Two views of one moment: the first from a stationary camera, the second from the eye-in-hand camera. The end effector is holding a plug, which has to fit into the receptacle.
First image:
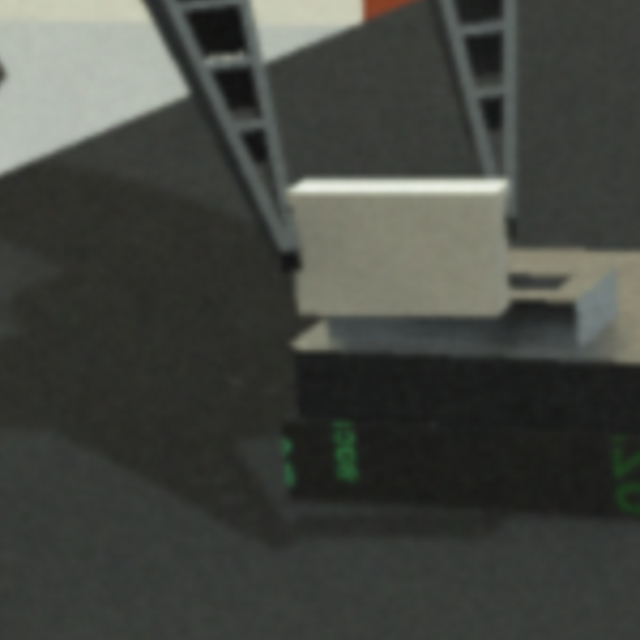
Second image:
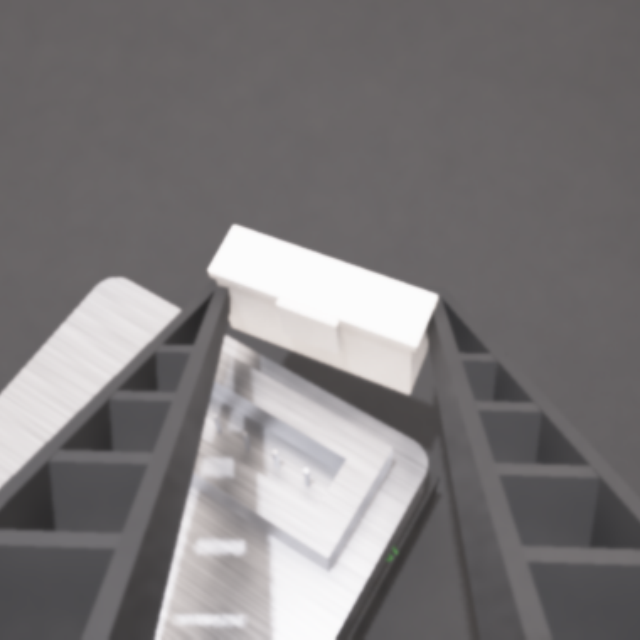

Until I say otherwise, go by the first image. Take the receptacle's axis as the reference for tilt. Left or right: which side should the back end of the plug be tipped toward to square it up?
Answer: Left
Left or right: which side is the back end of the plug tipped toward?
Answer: Right
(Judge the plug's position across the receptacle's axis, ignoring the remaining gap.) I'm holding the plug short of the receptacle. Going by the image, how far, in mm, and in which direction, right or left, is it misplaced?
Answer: 11 mm, left
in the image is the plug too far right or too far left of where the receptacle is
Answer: too far left
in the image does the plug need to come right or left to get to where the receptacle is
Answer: right
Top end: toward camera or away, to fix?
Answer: toward
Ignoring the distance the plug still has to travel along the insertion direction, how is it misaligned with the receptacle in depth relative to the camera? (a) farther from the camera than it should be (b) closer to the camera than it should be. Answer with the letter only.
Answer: b
